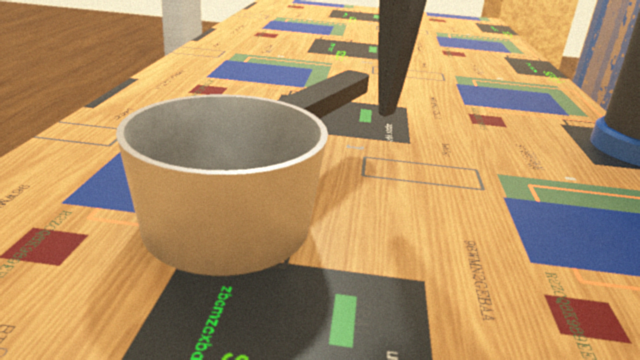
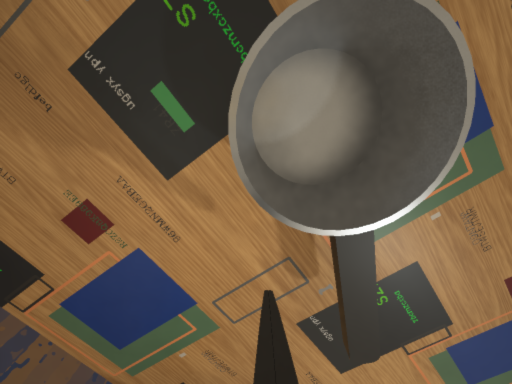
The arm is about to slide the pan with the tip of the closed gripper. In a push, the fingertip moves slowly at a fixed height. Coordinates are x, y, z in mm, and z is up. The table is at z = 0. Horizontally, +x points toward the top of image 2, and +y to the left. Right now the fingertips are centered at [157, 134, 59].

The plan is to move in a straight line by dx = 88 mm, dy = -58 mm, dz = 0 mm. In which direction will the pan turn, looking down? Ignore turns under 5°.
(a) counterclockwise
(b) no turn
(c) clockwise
a

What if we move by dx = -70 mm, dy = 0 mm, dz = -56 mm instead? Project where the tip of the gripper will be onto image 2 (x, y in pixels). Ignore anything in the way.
[263, 307]

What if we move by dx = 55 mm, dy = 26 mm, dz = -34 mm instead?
[229, 197]
